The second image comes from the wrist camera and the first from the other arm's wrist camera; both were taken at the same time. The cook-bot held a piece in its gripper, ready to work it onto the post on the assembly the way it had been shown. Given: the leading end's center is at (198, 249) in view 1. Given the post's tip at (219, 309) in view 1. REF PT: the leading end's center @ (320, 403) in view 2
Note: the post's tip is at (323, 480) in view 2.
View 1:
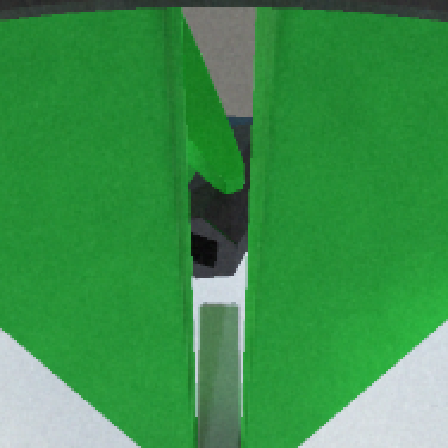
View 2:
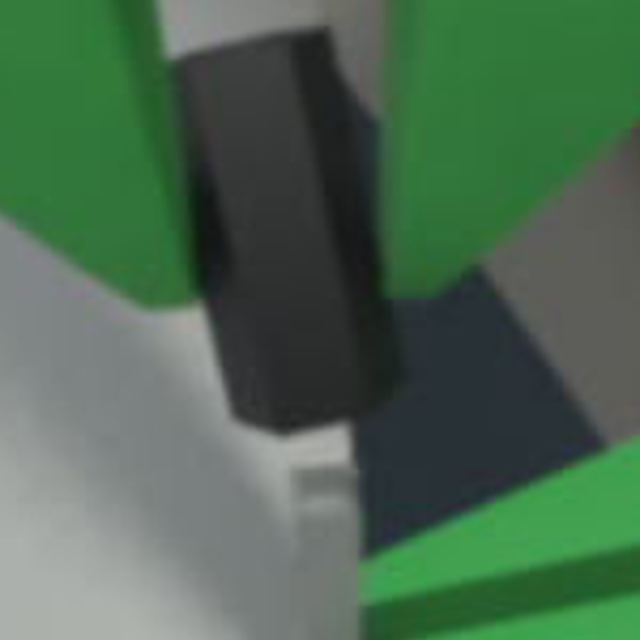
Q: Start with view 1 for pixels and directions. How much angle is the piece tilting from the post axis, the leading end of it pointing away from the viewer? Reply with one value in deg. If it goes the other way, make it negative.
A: -10

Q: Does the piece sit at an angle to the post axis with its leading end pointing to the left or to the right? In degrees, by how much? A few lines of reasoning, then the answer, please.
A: Leading end at (198, 249)
20 mm back along its center line: (239, 182)
If it were straight, that would be at (199, 164)
The difference has a component of 40.1 px to the right
At about 5.53 px/mm, that's 40.1 / 5.53 = 7.3 mm
Its tail end leans asin(7.3 / 20) = 21° that way, so its leading end points to the left
So: left, 21°

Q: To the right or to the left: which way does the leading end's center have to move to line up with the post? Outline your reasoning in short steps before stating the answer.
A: Leading end at (198, 249), post at (219, 309)
Gap along the axis ≈ 12.3 mm
Pushed straight on, it lands at (197, 309)
Its miss has a component of 22.0 px to the left
Scale that way ≈ 6.25 px/mm
Offset = 22.0 / 6.25 = 3.5 mm
So: right
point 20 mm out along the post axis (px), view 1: (219, 214)
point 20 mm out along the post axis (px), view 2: (315, 306)
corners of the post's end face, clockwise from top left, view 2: (293, 462), (349, 459), (353, 498), (296, 501)
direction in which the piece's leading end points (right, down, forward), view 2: [0.22, 0.89, 0.40]
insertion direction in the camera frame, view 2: [0.05, 0.70, 0.71]
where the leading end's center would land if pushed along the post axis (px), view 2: (325, 507)
